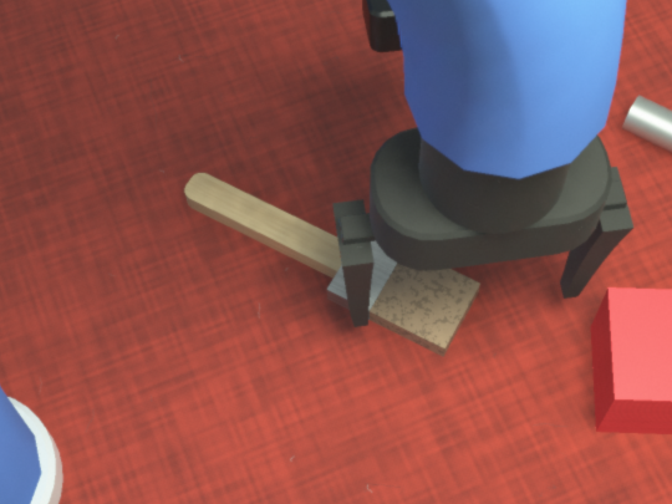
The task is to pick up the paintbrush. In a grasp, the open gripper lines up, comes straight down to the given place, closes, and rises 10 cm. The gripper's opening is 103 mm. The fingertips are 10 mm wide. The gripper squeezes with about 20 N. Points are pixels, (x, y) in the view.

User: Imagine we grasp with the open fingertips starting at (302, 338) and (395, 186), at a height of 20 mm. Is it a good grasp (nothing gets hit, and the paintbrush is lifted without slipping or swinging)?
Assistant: No.
